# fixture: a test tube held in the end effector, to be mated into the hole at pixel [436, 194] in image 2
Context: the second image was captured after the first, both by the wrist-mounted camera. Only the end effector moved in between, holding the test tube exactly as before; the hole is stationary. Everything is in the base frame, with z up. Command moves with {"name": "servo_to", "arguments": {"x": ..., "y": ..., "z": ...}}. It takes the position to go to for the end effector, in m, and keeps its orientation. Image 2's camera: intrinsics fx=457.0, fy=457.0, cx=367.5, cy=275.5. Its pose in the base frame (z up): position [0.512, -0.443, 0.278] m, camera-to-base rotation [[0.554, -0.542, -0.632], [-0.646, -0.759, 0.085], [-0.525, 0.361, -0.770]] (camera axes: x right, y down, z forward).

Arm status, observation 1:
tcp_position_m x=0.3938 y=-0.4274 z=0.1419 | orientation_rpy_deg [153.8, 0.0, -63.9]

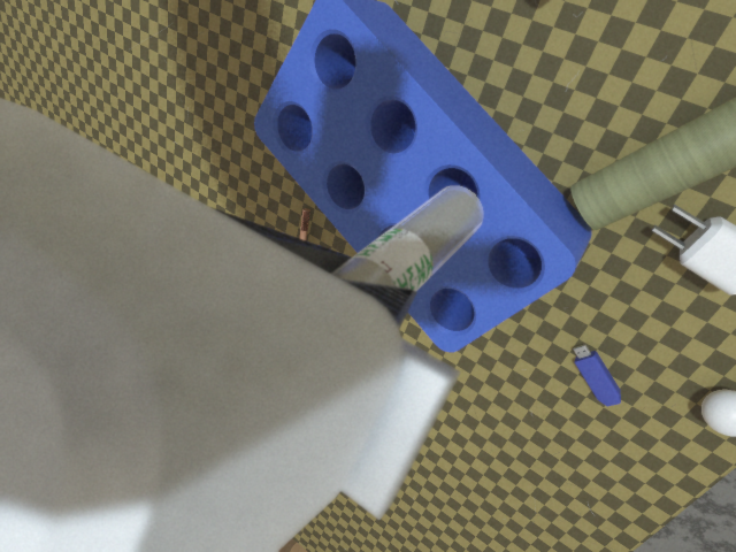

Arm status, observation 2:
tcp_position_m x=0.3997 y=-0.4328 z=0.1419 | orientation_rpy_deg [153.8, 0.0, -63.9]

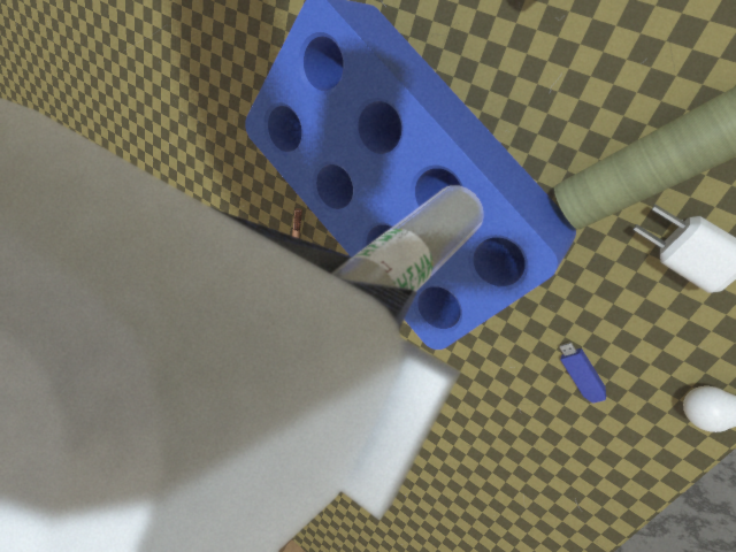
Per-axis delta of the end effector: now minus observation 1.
x=0.0059 y=-0.0054 z=0.0000

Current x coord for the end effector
0.3997 m

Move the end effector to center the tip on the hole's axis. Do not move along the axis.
{"name": "servo_to", "arguments": {"x": 0.3911, "y": -0.4181, "z": 0.1419}}

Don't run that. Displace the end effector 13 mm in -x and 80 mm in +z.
{"name": "servo_to", "arguments": {"x": 0.3867, "y": -0.4328, "z": 0.2219}}
